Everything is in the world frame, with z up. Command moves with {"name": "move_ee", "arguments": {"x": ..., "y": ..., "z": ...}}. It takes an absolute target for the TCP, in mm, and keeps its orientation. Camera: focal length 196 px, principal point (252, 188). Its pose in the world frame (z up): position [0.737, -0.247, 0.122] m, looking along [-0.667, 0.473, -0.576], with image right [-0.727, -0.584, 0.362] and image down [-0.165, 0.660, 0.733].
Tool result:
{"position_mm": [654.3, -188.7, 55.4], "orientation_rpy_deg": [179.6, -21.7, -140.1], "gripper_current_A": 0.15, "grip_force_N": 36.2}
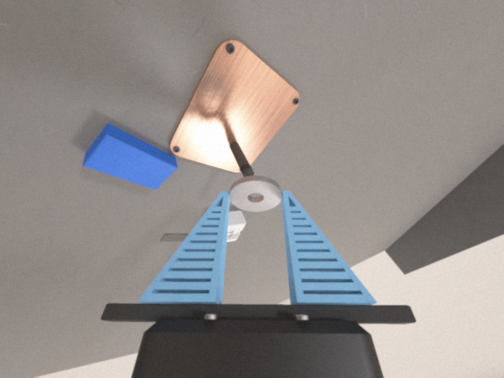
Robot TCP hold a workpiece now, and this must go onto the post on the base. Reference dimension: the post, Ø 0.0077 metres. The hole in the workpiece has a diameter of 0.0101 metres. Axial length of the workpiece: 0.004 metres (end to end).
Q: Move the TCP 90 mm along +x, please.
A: {"name": "move_ee", "arguments": {"x": 744.3, "y": -188.7, "z": 55.4}}
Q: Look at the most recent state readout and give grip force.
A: 36.2 N
